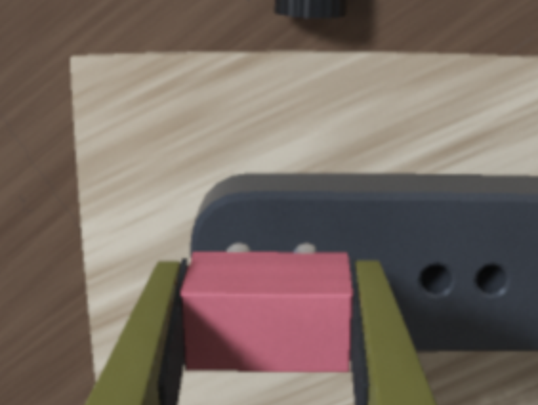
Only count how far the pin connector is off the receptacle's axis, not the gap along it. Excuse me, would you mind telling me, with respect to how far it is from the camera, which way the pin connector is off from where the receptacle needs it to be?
Too near the camera
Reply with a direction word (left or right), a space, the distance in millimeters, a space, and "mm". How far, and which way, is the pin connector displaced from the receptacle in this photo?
left 35 mm
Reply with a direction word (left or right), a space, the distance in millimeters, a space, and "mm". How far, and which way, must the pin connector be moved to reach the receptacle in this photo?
right 35 mm
